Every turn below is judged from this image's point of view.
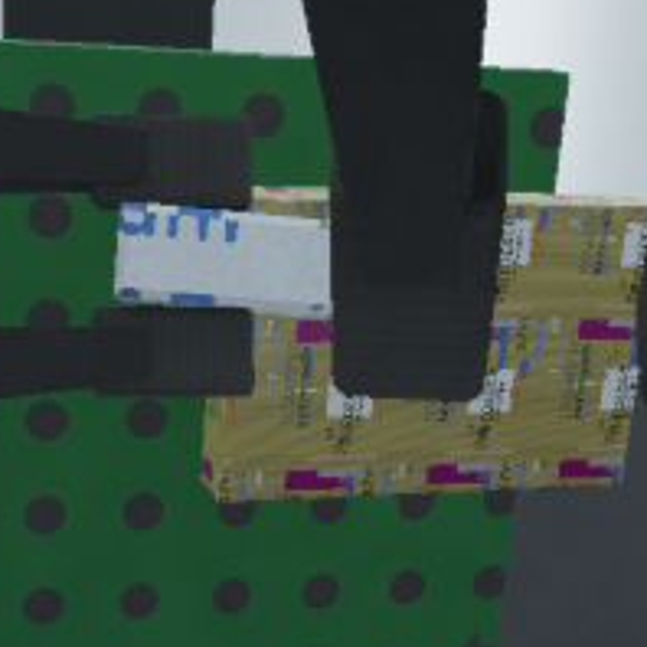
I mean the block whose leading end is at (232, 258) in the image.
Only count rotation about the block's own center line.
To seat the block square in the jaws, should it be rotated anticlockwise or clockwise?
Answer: anticlockwise

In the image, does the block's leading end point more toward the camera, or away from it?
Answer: toward

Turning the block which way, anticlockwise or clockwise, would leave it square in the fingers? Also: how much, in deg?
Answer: anticlockwise, 5°
